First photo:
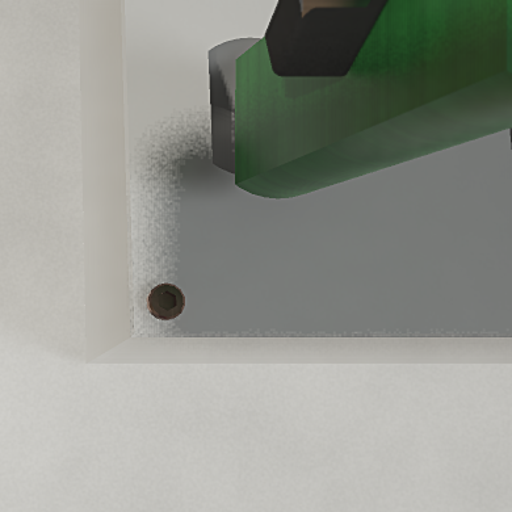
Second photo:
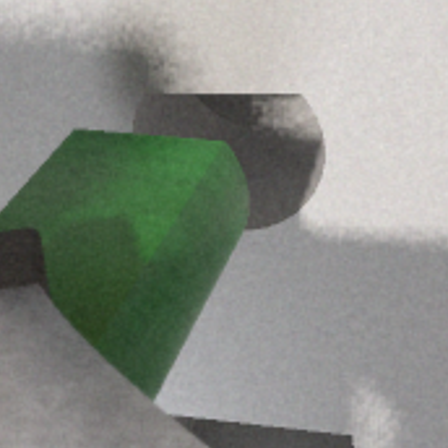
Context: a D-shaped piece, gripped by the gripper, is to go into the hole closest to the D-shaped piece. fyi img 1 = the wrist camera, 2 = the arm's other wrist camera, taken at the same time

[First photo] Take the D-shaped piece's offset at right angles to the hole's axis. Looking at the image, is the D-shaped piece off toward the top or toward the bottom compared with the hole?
It's off toward the bottom of the image.
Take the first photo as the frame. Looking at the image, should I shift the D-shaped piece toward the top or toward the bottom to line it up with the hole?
Shift it toward the top of the image.
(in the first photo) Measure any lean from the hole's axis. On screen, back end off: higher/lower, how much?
Lower, 8°
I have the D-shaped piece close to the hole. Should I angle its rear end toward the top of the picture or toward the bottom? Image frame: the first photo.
Top
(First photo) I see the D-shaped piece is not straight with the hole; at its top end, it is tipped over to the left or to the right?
It is tipped to the right.
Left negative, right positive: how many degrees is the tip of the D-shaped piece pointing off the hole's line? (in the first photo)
-2°
